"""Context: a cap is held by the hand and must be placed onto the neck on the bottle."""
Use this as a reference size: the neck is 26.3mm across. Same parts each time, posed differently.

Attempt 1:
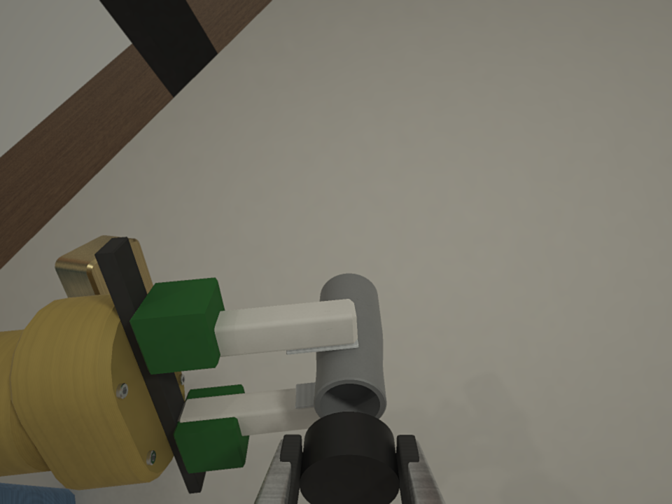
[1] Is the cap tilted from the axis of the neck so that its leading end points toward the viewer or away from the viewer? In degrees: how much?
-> 0 degrees

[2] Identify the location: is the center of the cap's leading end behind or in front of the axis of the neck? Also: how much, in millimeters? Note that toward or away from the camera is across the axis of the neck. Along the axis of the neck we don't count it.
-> 7 mm behind

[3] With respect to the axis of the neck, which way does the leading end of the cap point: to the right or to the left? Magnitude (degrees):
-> 0 degrees

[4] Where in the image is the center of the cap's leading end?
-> (349, 442)

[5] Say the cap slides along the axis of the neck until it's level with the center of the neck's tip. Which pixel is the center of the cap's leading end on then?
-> (348, 418)

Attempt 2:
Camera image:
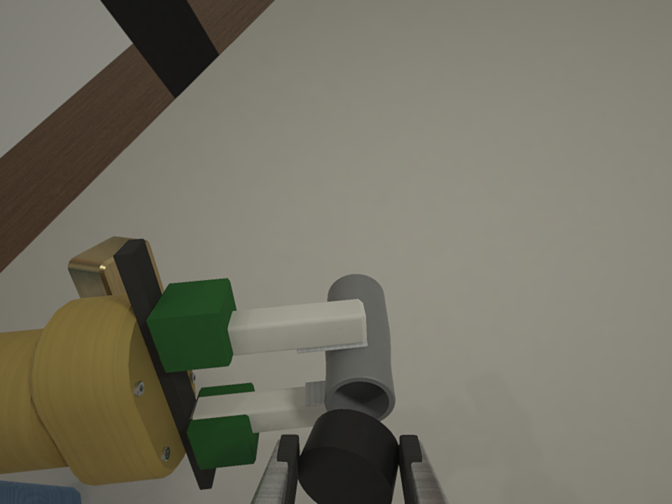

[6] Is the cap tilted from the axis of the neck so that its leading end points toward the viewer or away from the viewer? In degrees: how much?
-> 4 degrees away

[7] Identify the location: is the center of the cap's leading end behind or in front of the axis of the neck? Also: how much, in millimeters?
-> 5 mm behind

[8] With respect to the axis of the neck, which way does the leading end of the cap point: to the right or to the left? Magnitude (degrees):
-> 16 degrees right

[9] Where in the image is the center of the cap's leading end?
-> (355, 443)

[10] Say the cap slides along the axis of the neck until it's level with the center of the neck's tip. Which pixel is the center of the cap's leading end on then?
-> (354, 412)

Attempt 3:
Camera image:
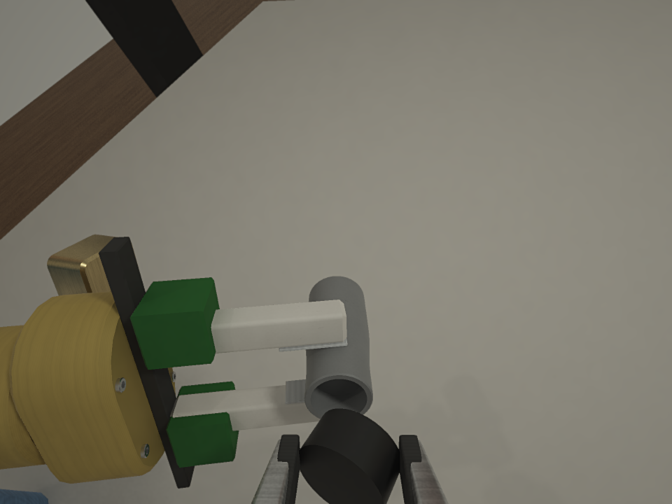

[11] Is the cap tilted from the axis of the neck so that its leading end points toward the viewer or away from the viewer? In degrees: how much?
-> 1 degree toward

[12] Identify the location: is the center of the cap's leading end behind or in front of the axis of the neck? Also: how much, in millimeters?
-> 2 mm behind

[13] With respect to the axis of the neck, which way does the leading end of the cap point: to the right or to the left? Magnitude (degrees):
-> 30 degrees right

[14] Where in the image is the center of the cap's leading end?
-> (359, 443)

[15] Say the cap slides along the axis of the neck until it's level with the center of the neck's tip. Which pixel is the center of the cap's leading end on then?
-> (356, 403)

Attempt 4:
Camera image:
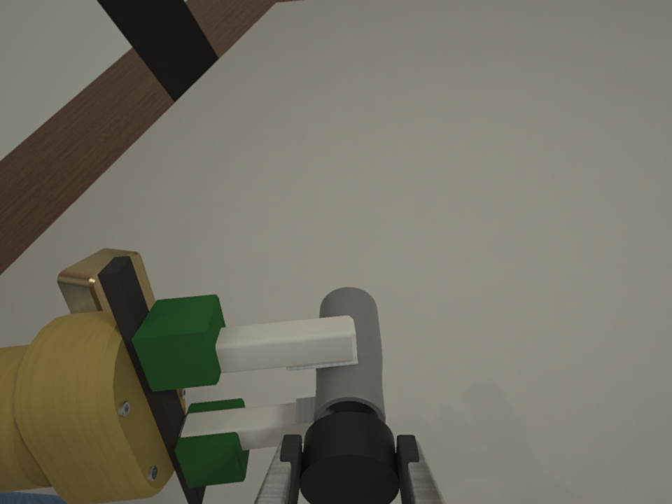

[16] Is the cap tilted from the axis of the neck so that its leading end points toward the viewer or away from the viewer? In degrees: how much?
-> 0 degrees

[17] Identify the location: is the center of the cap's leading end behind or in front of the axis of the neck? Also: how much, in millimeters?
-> 0 mm

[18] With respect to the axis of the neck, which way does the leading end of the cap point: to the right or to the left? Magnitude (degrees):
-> 0 degrees

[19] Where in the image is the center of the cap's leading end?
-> (349, 442)

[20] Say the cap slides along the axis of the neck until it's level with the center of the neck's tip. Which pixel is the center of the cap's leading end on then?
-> (349, 422)

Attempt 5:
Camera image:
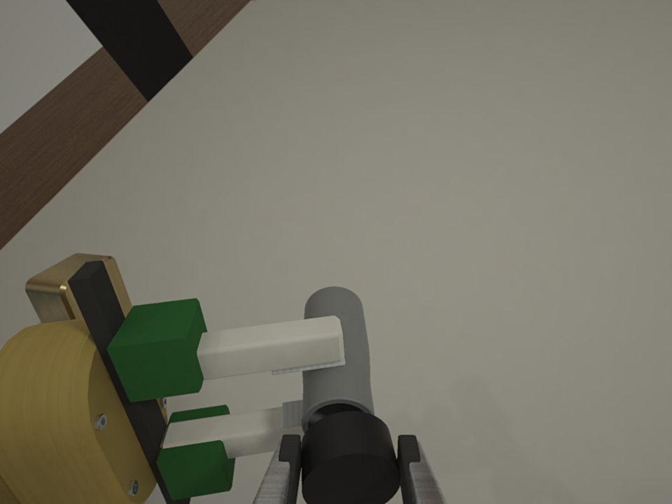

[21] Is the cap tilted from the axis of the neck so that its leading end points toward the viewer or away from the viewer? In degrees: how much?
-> 0 degrees

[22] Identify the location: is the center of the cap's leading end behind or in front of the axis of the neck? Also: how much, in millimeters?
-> 3 mm behind

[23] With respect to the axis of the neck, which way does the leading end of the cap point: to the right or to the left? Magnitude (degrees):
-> 4 degrees left

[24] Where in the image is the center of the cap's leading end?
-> (346, 442)

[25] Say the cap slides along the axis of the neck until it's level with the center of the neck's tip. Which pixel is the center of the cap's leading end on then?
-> (345, 429)

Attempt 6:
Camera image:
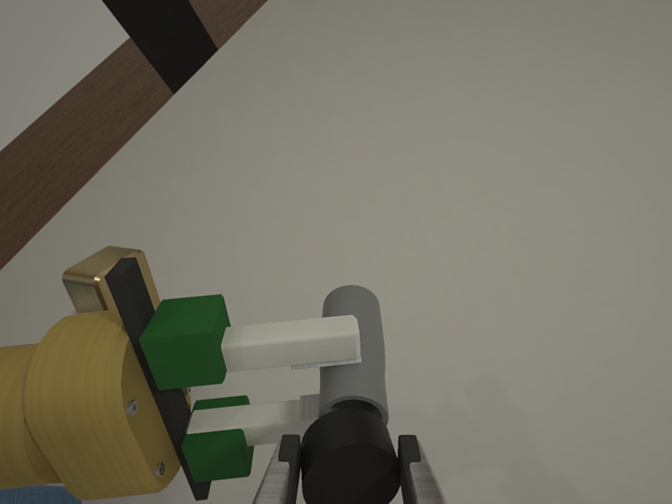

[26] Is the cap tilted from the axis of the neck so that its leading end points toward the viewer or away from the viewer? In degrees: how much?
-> 10 degrees away

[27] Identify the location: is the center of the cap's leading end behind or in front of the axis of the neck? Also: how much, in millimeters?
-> 1 mm in front

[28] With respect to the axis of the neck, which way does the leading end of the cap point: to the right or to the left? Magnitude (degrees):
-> 8 degrees left

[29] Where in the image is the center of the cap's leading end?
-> (345, 444)

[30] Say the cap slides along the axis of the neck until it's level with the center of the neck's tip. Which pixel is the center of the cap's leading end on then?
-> (345, 418)

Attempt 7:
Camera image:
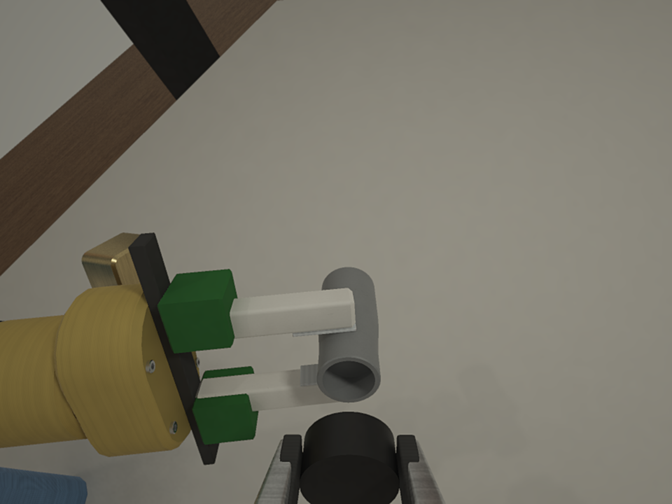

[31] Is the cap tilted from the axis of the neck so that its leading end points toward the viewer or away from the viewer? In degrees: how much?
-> 0 degrees

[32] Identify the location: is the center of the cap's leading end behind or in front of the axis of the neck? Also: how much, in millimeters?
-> 0 mm

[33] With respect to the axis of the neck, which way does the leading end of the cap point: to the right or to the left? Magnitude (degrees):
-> 0 degrees

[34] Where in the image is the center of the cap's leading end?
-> (349, 442)

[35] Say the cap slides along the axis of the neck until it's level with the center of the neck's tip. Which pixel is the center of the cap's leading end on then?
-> (348, 380)

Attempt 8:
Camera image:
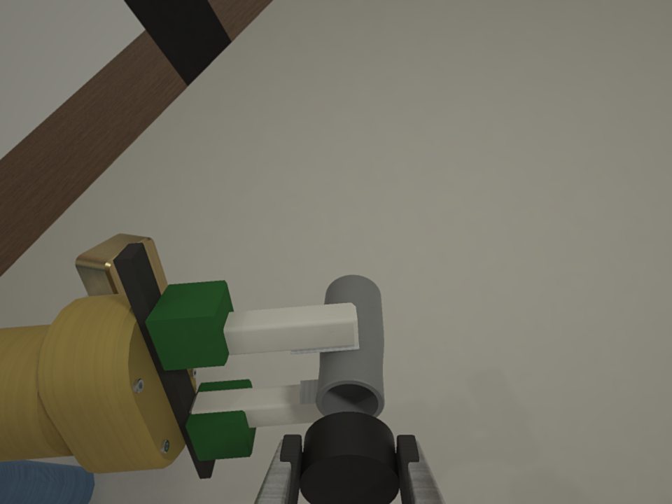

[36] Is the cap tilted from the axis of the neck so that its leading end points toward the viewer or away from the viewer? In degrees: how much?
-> 2 degrees away

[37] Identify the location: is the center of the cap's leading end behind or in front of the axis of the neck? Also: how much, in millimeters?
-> 0 mm

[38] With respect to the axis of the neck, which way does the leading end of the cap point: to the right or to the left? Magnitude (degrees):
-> 2 degrees left

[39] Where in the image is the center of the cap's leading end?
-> (349, 442)

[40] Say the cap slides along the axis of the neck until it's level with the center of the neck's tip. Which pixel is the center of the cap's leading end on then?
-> (350, 404)
